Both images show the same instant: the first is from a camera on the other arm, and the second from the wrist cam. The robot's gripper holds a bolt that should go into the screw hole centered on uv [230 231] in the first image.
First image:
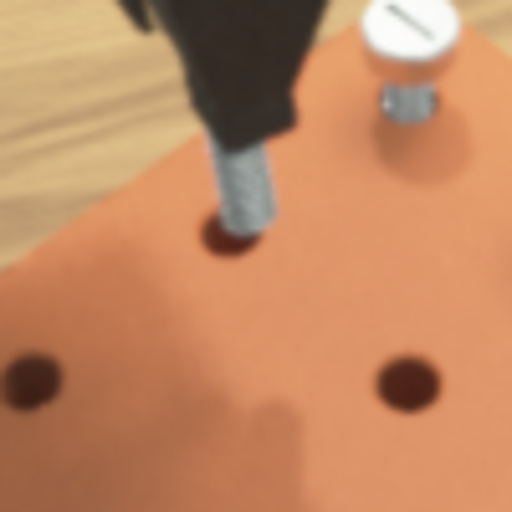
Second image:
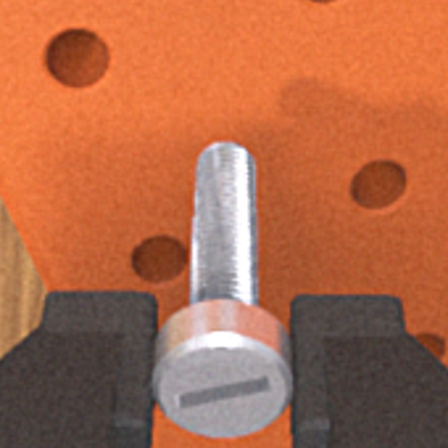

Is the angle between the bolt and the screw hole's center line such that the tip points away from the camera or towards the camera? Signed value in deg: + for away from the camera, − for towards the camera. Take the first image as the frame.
-8
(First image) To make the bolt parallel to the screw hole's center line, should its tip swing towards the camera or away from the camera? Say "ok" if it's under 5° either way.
Away
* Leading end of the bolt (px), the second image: [226, 165]
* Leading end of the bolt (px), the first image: [251, 215]
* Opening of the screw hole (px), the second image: [78, 61]
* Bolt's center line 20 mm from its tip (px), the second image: [224, 293]
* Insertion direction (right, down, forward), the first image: [-0.02, 0.74, 0.67]
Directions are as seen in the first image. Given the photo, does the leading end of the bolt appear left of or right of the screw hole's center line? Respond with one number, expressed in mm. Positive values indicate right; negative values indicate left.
+2.3
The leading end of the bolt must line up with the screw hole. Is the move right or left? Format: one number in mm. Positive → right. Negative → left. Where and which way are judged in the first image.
-2.3
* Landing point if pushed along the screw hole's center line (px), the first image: [256, 327]
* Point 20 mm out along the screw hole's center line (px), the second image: [92, 154]
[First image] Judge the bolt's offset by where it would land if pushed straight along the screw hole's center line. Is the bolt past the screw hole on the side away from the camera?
No
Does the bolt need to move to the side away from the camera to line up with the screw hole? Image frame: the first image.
Yes
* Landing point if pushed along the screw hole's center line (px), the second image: [198, 78]
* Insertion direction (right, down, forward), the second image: [-0.17, -0.62, 0.77]
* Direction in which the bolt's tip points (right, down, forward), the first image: [0.10, 0.82, 0.57]
